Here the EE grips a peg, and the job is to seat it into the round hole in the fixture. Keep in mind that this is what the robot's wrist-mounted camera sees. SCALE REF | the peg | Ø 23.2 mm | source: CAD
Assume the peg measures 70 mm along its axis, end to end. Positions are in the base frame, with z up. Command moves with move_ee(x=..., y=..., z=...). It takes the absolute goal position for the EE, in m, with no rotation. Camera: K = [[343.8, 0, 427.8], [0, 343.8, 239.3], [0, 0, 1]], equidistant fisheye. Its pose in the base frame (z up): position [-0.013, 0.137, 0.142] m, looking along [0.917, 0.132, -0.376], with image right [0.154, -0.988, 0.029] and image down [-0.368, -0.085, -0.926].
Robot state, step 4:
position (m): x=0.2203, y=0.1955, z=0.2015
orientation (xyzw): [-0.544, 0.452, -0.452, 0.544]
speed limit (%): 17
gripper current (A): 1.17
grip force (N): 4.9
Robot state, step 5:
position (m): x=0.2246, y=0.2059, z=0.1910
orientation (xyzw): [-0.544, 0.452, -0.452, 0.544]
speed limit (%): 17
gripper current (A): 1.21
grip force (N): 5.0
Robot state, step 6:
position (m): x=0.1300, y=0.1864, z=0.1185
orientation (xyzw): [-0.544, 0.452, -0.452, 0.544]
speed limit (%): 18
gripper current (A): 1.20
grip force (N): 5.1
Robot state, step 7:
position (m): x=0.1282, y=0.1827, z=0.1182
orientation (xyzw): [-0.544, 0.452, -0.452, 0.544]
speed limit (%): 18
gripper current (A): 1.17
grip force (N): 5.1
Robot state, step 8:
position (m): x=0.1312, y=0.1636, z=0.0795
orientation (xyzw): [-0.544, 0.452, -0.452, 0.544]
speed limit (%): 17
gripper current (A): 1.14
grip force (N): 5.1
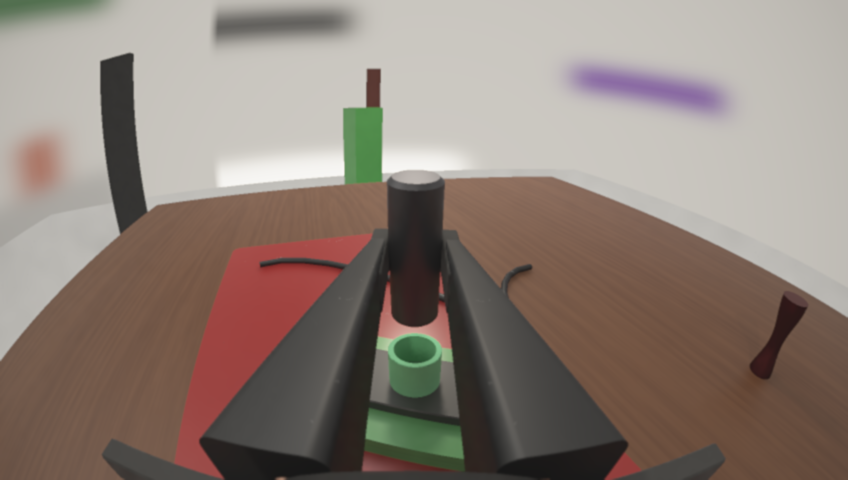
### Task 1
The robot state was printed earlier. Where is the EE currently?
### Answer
x=0.1312, y=0.1636, z=0.0795
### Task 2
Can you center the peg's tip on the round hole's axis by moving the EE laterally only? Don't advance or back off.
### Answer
move_ee(x=0.1360, y=0.1641, z=0.0795)
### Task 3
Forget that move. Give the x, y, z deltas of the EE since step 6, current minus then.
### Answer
x=0.0012, y=-0.0228, z=-0.0390
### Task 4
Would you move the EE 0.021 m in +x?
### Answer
move_ee(x=0.1522, y=0.1636, z=0.0795)
